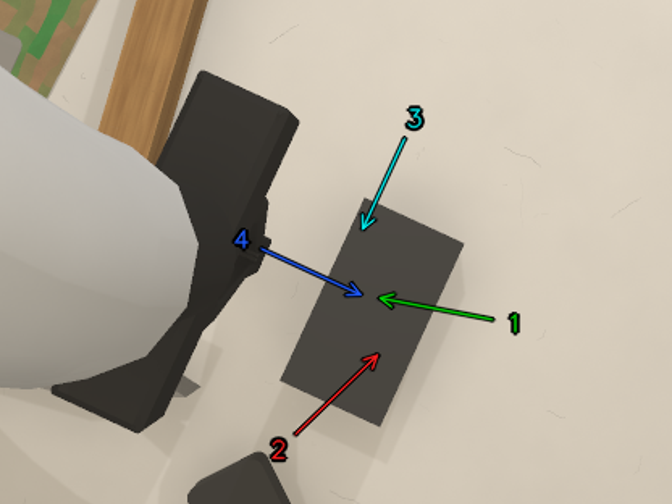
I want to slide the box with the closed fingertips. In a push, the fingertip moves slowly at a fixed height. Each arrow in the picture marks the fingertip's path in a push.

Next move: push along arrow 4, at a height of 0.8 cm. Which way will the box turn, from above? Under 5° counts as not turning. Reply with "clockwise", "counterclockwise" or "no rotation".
no rotation
